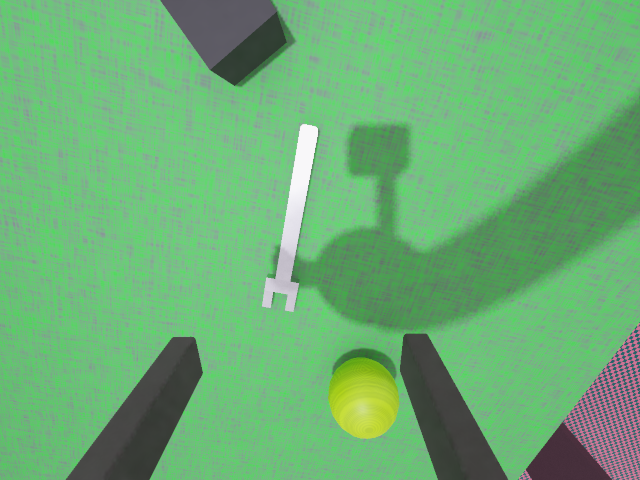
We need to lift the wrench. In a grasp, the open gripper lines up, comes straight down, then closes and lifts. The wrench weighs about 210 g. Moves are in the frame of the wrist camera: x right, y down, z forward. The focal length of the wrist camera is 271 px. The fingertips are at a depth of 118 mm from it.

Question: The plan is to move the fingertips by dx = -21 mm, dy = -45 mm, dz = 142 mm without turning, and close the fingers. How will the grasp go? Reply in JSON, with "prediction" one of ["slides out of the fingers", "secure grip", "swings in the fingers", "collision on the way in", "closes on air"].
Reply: {"prediction": "secure grip"}

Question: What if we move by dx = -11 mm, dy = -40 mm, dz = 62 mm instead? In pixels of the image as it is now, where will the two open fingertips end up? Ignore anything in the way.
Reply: [224, 256] and [357, 253]

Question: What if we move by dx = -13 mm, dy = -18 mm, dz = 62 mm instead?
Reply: [222, 288] and [354, 286]

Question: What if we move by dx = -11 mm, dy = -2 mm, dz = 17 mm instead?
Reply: [192, 338] and [368, 335]

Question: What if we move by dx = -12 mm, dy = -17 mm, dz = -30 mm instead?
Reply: [122, 342] and [393, 339]

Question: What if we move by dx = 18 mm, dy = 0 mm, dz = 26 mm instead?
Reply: [255, 334] and [420, 332]

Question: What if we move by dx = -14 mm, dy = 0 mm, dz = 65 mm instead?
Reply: [221, 314] and [351, 312]

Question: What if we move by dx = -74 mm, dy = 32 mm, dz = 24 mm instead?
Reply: [77, 397] and [245, 395]

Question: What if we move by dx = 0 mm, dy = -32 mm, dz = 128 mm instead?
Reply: [262, 261] and [359, 259]
